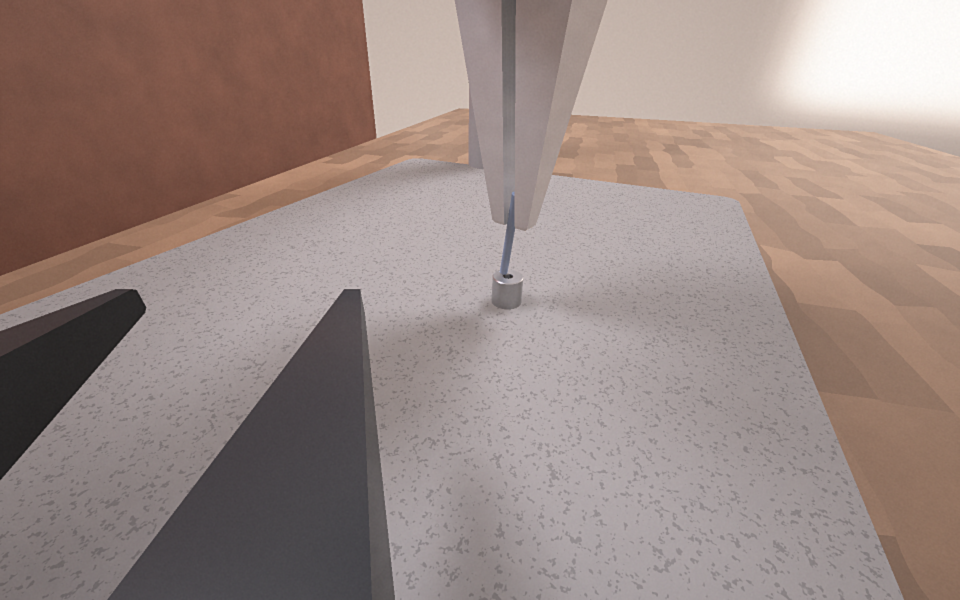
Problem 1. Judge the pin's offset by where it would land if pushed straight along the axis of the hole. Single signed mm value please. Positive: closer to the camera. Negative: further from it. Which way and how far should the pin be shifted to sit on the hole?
3
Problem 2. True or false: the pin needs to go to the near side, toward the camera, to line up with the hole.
True
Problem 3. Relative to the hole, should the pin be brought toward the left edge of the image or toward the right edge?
It should be brought toward the right edge.
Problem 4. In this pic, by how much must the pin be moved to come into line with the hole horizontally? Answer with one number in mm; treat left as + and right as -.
-2 mm
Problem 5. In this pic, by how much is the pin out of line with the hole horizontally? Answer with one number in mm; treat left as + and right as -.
+2 mm
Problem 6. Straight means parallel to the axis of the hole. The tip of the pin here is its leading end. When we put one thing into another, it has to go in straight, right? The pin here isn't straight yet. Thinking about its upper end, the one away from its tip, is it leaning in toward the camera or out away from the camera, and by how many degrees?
In toward the camera, 11.9 degrees.
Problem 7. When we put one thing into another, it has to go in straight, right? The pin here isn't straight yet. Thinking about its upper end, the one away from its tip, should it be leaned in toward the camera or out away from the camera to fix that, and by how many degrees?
Out away from the camera, 11.9 degrees.
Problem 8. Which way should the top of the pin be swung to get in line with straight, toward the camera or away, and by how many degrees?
Away from the camera, 11.9°
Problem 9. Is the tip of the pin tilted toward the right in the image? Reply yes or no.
no
